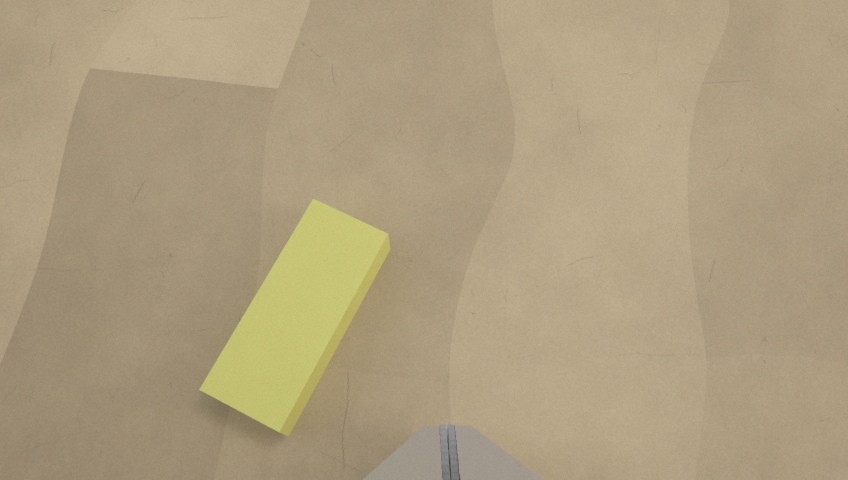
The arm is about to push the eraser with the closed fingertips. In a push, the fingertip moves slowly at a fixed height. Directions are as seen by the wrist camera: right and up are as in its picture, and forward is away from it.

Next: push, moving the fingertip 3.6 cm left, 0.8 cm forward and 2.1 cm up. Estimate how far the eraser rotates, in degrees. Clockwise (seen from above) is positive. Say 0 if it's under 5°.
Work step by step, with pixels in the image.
The push goes from [446, 445] to [297, 347].
In the image, it goes mostly left.
The center of mass is at [301, 314].
The push's line passes below the center of mass.
Pushing left, below the center of mass, turns it clockwise.
Answer: 23

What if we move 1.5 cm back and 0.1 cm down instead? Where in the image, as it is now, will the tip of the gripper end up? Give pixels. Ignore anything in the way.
[449, 471]

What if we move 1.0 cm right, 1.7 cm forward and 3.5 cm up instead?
[482, 288]

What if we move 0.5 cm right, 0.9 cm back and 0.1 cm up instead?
[469, 454]

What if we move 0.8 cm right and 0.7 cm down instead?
[483, 473]
